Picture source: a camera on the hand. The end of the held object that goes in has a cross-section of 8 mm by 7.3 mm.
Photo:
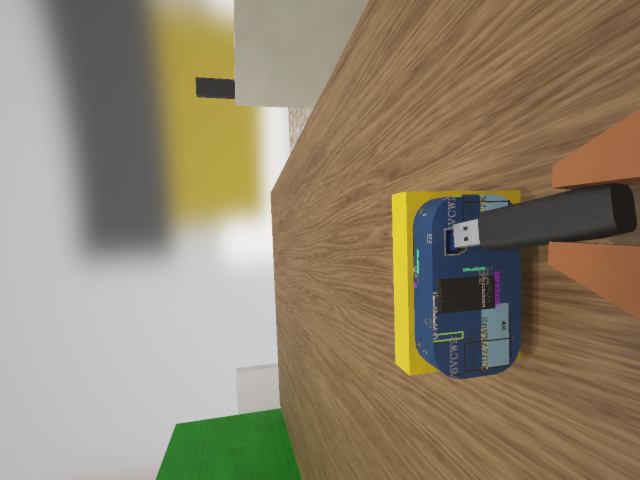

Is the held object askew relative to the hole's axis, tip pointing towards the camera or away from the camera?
Towards
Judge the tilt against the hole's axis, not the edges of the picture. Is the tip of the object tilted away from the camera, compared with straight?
No
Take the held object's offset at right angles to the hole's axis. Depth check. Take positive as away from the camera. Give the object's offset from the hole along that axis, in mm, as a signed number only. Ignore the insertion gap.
+0.7
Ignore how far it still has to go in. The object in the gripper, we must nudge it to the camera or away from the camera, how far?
To the camera, 0.7 mm.
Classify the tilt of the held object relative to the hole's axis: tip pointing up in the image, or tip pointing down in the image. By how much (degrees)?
Down, 9.8 degrees
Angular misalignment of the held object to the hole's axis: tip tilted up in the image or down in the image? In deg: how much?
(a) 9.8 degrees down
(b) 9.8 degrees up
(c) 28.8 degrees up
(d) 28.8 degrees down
a
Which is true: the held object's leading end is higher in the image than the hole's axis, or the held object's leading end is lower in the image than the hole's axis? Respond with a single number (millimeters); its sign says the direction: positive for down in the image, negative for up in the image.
-2.0
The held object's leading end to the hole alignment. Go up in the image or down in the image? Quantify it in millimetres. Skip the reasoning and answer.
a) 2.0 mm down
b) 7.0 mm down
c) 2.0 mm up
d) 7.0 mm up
a
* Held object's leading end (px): (461,236)
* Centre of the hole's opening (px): (455,241)
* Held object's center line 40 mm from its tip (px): (582,214)
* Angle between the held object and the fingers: 13.7 degrees
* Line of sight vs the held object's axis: 45.7 degrees
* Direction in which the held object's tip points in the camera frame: [-0.39, 0.13, 0.91]
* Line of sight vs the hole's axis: 34.3 degrees
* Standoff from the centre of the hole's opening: 2.1 mm
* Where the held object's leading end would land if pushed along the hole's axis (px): (457,236)
